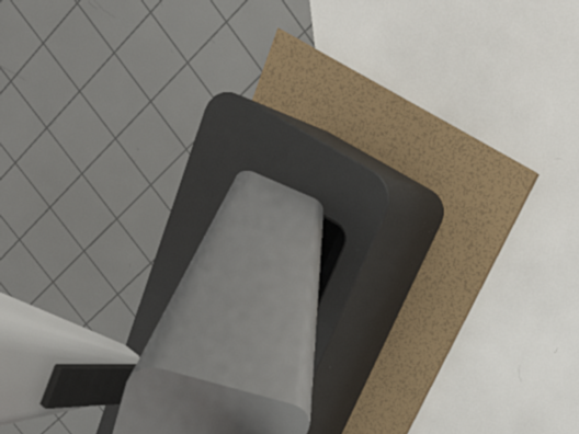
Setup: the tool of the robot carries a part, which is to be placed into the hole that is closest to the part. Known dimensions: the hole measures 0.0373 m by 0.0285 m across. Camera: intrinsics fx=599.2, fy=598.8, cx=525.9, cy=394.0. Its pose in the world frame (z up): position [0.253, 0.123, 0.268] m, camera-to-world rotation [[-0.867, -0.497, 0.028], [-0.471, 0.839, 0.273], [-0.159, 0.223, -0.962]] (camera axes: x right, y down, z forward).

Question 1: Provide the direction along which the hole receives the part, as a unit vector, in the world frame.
[0.00, 0.00, -1.00]
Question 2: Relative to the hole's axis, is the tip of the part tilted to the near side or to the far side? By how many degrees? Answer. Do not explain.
25° to the far side
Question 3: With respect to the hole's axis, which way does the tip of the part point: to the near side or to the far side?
far side
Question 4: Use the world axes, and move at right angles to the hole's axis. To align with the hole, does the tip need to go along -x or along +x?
-x
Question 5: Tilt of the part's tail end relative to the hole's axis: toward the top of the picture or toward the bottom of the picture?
down
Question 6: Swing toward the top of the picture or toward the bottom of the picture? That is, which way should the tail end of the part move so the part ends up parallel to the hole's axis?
up
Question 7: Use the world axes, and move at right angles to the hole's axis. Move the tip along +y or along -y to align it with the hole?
+y
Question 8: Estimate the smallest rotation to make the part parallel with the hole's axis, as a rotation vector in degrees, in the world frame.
[7, 31, 0]
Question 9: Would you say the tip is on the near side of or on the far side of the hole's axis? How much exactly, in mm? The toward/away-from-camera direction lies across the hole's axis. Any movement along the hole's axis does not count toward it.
1 mm to the near side
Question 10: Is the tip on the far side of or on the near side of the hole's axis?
near side
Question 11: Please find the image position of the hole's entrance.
[292, 260]
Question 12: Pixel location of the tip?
[266, 236]
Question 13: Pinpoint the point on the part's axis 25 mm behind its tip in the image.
[258, 265]
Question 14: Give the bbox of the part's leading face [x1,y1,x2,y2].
[207, 165, 326, 297]
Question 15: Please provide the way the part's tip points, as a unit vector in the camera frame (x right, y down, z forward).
[-0.25, -0.54, 0.80]
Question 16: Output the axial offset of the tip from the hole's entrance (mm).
16
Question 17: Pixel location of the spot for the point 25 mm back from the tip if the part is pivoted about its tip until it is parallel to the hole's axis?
[215, 233]
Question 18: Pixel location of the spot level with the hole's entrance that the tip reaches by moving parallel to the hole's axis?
[292, 237]
